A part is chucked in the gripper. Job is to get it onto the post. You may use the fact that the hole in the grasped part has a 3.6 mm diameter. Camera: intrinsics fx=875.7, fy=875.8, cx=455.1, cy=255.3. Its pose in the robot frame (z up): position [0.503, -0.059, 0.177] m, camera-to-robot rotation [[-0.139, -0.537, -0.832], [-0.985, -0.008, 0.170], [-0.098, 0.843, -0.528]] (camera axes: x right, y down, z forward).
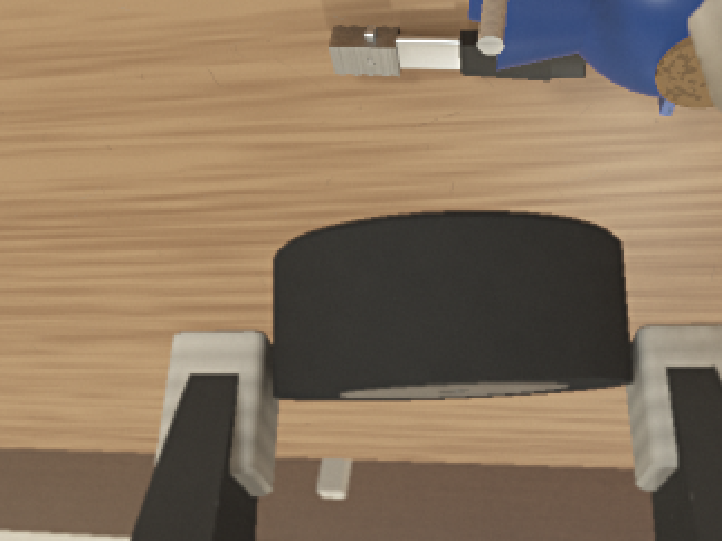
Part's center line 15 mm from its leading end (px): (453, 388)
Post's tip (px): (490, 45)
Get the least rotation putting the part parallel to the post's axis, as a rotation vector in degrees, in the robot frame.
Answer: [-5, 21, 0]
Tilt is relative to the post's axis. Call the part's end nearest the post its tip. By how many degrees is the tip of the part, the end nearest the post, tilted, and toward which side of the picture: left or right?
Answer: 9° to the left
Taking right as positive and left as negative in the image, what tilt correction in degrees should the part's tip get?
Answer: 9°
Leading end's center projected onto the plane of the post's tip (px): (471, 61)
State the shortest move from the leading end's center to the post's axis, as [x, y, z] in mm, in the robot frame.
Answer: [2.6, -2.7, 0.0]
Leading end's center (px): (448, 252)
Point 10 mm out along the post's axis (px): (484, 105)
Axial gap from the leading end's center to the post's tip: 29 mm
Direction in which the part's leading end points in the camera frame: [-0.04, -0.98, 0.20]
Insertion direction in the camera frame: [0.10, -0.84, 0.53]
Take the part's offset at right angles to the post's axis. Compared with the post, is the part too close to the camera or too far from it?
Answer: Too far
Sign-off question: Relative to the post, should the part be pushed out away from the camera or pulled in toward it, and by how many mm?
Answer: In toward the camera, 3 mm
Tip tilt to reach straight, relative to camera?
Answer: 20° away from the camera.
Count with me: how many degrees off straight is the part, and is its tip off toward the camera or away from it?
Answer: 20 degrees, toward the camera.
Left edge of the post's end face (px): (477, 44)
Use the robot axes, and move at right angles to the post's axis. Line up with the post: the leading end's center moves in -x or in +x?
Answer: +x
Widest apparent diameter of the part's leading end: 348 px
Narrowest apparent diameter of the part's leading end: 74 px
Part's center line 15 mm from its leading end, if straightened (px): (433, 376)
